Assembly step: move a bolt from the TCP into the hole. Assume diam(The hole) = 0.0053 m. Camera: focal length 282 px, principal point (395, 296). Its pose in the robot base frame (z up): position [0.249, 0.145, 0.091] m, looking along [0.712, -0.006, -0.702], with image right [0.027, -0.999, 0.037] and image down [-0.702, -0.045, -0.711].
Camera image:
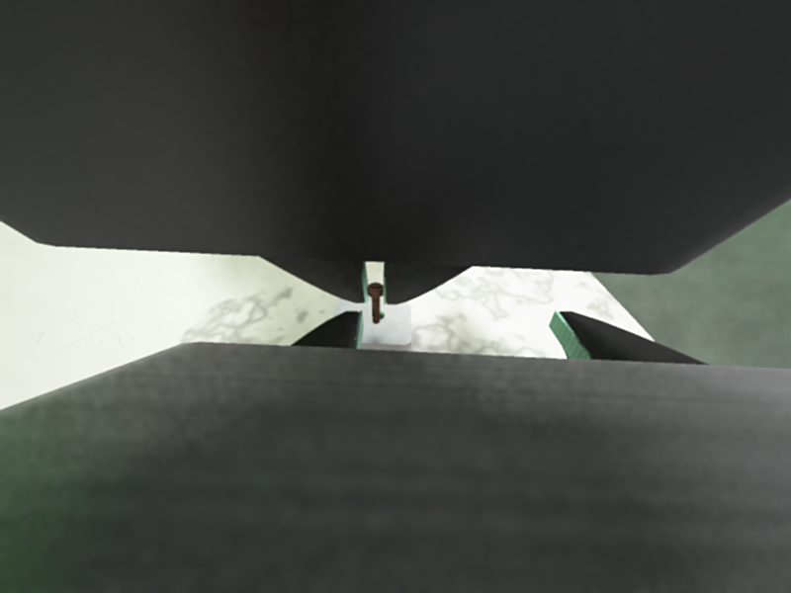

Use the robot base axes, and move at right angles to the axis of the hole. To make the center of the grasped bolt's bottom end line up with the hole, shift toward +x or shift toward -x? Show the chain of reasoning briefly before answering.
Move to the right ≈ 1.3 mm, along [0.08, -1.00, 0.00]
Move further from the camera ≈ 10.6 mm, along [1.00, 0.08, 0.00]
x: 1.3 × 0.08 + 10.6 × 1.0 = 10.7 mm
Answer: +x

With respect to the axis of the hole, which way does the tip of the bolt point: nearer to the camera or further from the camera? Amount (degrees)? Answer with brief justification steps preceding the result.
If it were straight, the bolt would be seen about 40° from end-on
It's seen about 40° from end-on
Its upper end leans 40 - 40 = 0°
Answer: 0 degrees

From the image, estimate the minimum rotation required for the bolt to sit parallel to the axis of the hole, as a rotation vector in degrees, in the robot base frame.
[0, 0, 0]

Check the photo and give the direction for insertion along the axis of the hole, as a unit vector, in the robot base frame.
[0.00, 0.00, -1.00]

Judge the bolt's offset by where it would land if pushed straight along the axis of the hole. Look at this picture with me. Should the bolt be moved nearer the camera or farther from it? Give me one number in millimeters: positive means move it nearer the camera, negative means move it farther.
-10.6 mm

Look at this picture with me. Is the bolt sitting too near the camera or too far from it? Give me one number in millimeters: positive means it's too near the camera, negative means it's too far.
+10.6 mm
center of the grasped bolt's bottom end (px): (376, 321)
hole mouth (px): (378, 315)
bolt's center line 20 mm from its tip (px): (375, 292)
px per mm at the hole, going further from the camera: 1.4
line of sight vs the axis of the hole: 42 degrees
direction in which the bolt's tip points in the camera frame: [-0.04, 0.71, 0.70]
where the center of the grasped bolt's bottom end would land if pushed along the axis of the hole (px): (376, 330)
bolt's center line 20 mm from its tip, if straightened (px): (375, 292)
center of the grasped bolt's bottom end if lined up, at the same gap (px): (378, 305)
